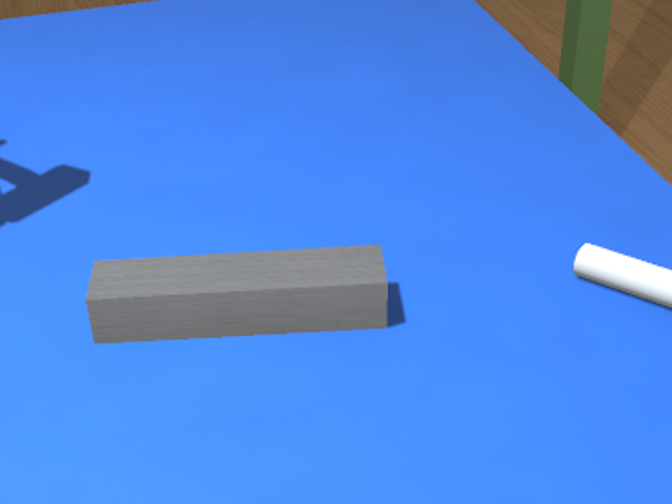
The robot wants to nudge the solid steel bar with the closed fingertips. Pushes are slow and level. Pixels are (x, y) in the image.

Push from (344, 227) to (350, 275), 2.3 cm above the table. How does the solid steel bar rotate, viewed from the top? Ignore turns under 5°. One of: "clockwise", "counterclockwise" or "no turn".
clockwise
